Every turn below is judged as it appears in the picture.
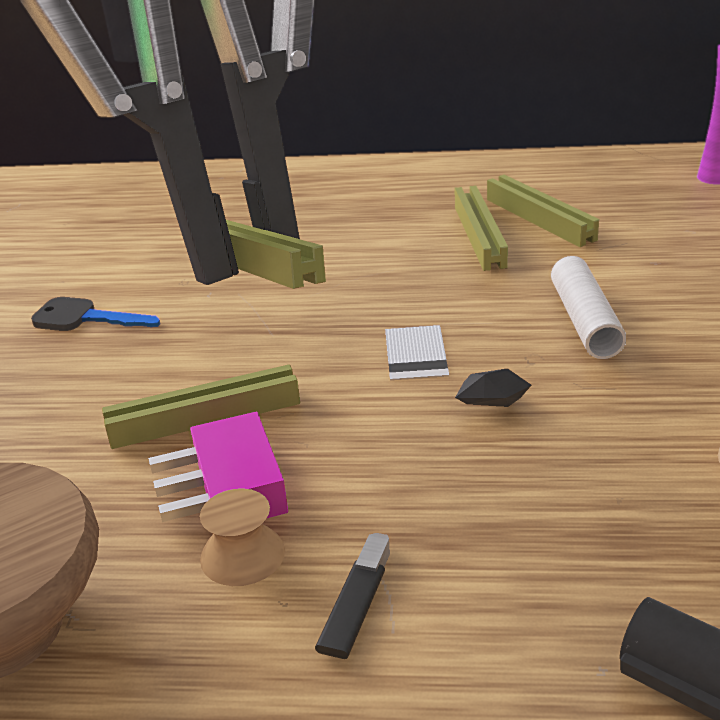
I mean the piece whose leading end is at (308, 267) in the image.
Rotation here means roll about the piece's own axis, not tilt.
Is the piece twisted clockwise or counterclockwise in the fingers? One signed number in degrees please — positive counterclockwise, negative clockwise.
-8

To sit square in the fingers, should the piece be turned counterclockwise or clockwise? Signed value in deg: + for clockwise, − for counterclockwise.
-8
